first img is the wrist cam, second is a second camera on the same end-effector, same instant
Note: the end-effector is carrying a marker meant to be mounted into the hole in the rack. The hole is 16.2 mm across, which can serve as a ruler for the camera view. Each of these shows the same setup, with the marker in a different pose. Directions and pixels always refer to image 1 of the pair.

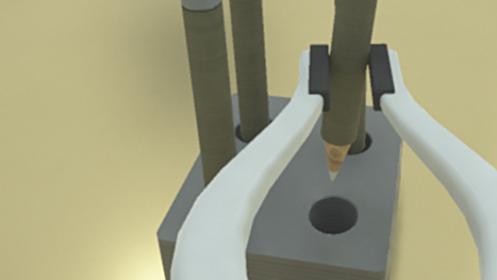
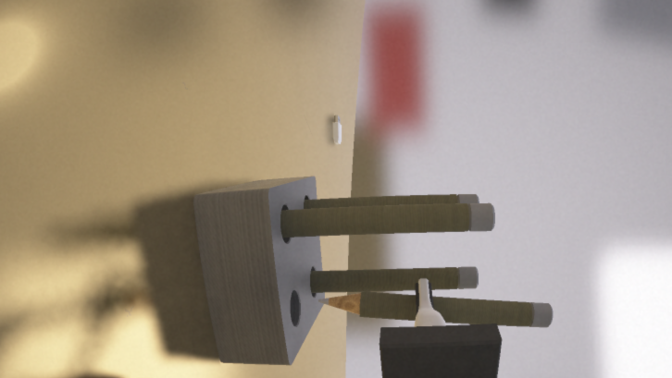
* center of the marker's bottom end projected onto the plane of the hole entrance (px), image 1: (332, 200)

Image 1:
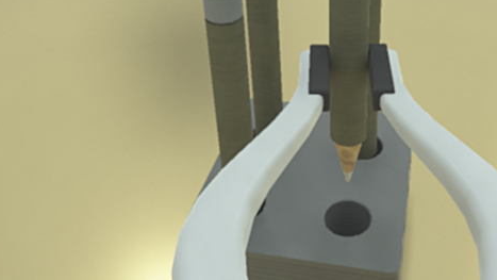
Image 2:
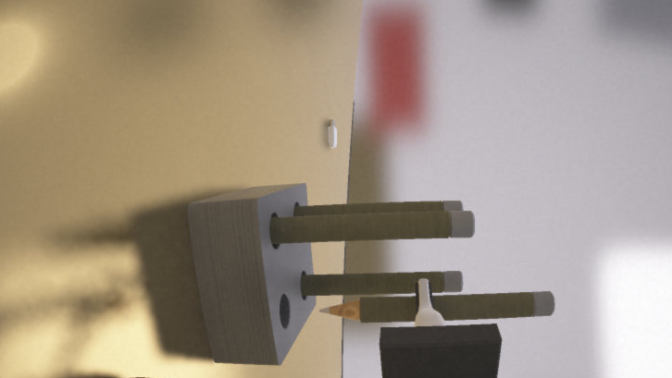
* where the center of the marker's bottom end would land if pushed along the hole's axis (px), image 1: (347, 217)
